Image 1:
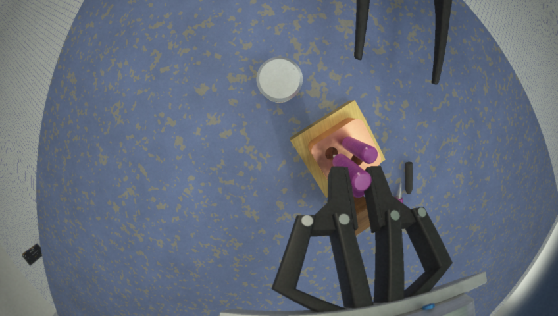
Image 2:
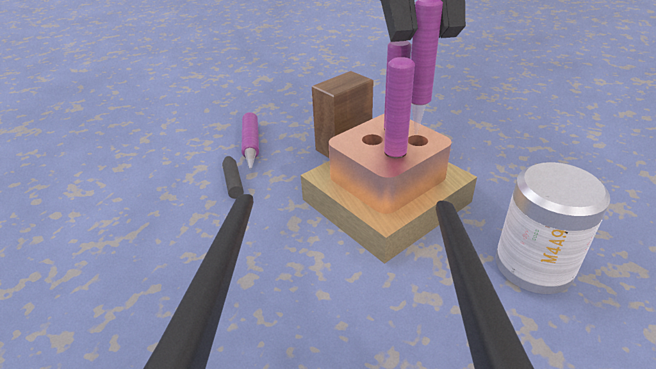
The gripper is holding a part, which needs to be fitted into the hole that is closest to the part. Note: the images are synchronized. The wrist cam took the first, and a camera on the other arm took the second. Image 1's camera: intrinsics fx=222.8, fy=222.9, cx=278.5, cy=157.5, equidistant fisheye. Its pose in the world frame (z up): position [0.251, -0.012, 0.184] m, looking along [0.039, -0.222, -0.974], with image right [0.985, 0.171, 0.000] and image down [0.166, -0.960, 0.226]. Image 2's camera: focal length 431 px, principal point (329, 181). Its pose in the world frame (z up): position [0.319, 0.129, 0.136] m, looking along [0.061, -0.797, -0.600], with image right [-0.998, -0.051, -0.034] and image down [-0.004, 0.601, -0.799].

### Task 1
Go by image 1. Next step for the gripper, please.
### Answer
It's lined up and straight, so slide it straight in.
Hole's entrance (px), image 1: (331, 153)
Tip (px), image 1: (333, 155)
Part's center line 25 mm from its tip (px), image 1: (343, 164)
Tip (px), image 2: (416, 133)
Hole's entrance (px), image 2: (417, 140)
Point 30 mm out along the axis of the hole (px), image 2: (424, 76)
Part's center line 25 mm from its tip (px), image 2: (421, 80)
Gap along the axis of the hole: 3 mm
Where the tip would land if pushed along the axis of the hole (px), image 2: (415, 139)
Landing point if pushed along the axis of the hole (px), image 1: (332, 154)
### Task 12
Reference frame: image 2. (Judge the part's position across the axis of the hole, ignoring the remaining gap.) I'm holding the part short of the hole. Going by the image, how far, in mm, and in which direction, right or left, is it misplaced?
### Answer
1 mm, left
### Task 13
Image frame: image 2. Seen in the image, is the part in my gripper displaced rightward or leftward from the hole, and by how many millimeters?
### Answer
Leftward, 1 mm
